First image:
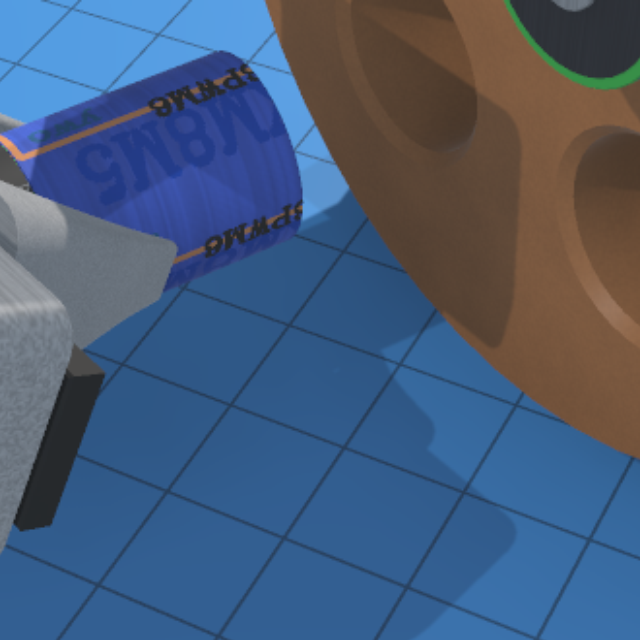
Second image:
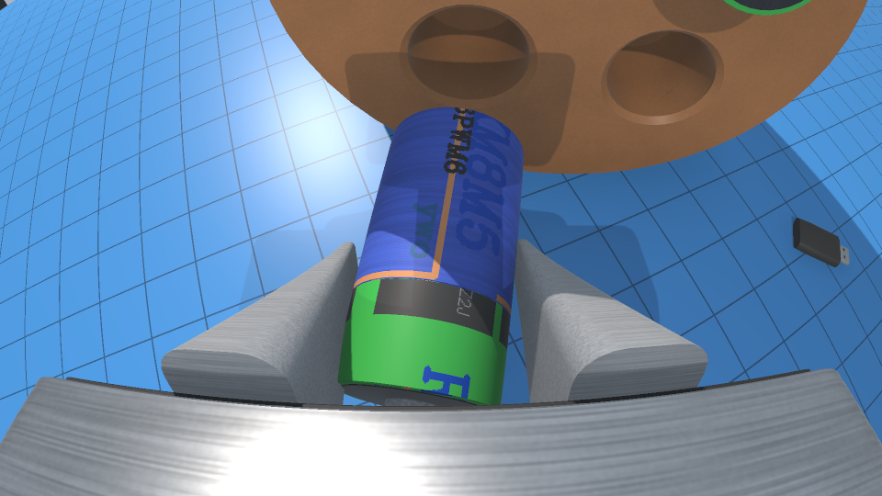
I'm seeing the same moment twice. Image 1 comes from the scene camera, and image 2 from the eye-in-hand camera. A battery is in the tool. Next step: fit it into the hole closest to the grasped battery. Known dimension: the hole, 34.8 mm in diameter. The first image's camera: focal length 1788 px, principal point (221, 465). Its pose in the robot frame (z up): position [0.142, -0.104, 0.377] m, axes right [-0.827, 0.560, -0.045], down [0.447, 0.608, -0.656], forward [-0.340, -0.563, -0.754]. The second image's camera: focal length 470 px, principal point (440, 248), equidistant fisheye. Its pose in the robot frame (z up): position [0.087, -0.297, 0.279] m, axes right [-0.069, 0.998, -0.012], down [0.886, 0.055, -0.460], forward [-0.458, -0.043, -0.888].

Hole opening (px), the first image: (403, 60)
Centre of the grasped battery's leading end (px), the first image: (253, 146)
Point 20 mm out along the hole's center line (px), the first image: (307, 105)
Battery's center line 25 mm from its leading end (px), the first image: (119, 200)
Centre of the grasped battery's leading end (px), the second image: (457, 152)
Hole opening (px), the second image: (468, 61)
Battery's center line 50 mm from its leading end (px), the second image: (423, 350)
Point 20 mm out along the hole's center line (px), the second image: (465, 111)
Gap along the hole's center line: 30 mm
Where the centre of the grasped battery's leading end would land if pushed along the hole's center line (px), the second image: (462, 73)
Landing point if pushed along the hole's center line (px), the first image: (396, 78)
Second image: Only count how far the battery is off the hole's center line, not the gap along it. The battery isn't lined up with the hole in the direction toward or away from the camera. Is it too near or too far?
Too far
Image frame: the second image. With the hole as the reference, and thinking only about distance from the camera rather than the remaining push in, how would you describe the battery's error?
Further from the camera than the target
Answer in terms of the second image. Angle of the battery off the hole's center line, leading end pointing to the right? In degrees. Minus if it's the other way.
5
